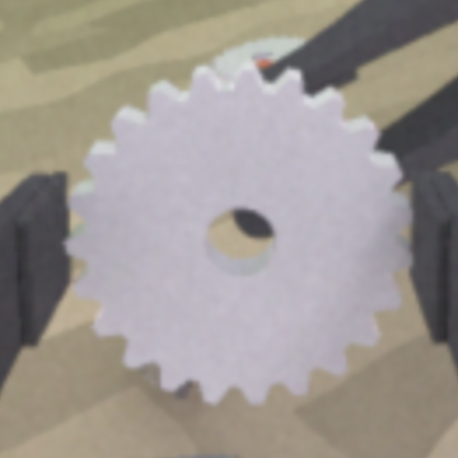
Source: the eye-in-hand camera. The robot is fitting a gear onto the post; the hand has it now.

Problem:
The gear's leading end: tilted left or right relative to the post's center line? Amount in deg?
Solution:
0°
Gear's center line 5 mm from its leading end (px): [241, 236]
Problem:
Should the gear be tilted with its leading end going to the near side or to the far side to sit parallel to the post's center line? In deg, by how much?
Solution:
0°
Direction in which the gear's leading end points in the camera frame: [-0.02, -0.19, 0.98]
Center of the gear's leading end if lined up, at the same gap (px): [260, 226]
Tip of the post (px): [260, 215]
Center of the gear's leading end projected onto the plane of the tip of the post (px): [242, 214]
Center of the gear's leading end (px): [241, 226]
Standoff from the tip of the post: 6.4 mm
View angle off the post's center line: 16°
